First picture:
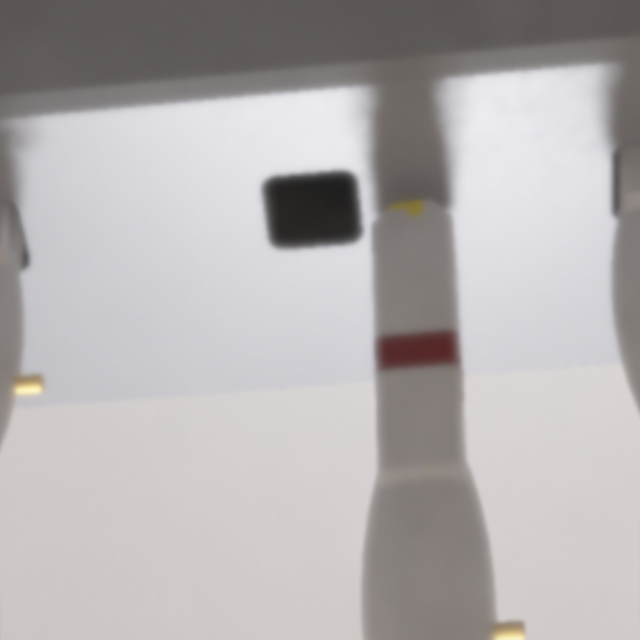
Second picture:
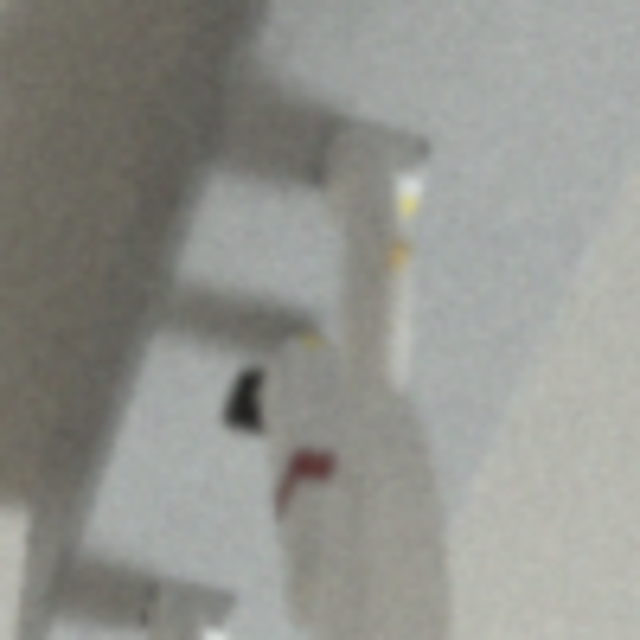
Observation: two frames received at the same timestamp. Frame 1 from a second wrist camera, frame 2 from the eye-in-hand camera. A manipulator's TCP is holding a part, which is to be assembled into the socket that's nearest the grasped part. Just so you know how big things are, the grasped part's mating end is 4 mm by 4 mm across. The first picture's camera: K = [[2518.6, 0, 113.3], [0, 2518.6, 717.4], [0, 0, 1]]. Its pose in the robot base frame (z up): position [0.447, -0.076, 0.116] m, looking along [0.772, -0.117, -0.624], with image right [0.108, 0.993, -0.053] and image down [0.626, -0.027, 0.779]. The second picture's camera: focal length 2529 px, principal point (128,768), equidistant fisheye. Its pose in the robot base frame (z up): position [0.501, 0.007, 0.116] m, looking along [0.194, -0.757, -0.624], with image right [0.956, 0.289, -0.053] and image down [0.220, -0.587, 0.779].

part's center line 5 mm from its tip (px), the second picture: (311,419)
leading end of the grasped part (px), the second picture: (301,351)
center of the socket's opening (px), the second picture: (271,405)
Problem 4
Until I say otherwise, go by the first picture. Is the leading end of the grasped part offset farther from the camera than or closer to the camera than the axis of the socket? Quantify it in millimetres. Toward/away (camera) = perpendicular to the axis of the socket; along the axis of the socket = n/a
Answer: 0 mm
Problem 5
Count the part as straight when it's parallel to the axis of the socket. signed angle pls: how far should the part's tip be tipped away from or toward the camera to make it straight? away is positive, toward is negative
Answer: +6°
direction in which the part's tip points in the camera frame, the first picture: [0.04, -0.84, 0.53]
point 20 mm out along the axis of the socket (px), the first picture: (311,501)
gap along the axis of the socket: 1 mm
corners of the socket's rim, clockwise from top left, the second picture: (243,367), (323,385), (299,442), (220,425)
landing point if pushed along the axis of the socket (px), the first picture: (413,204)
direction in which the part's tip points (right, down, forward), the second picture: [-0.06, -0.80, 0.60]
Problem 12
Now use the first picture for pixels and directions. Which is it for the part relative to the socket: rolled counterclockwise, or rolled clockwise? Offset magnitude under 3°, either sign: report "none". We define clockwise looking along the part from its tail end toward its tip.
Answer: none
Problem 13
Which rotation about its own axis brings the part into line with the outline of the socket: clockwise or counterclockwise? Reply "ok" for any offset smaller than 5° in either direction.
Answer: ok
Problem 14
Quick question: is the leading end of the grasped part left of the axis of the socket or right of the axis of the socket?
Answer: right
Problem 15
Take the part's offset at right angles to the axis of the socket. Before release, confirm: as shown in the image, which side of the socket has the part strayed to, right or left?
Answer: Right
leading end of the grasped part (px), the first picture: (413,216)
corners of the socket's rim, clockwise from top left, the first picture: (264,179), (353,171), (360,240), (273,247)
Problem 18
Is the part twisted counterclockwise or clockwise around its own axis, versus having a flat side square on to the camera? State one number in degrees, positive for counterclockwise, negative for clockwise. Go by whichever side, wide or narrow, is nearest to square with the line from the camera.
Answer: 3
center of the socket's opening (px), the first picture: (312,210)
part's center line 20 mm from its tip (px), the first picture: (426,543)
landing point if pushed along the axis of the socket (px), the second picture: (301,339)
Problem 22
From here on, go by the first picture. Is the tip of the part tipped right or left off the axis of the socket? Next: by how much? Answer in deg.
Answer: 0°
